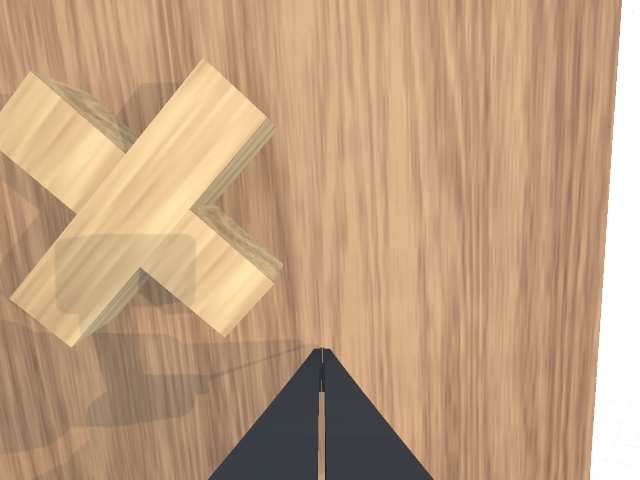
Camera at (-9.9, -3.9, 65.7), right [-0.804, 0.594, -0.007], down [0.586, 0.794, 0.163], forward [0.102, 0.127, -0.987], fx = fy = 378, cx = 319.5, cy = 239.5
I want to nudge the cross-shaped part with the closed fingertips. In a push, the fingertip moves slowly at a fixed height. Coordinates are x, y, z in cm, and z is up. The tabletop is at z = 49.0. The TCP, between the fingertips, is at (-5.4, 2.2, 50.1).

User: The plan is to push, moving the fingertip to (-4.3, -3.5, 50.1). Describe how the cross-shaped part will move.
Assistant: It slides along with almost no turn.
